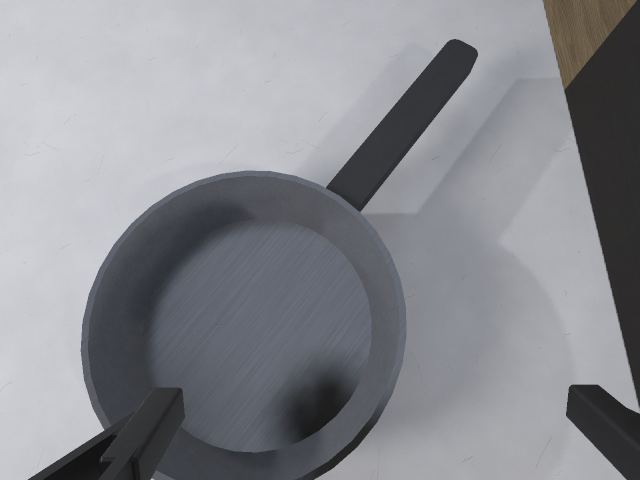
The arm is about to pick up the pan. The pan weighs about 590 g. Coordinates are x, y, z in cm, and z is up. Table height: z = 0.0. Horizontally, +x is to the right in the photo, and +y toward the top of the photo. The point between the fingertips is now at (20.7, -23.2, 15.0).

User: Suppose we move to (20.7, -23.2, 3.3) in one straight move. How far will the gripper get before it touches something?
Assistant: All the way
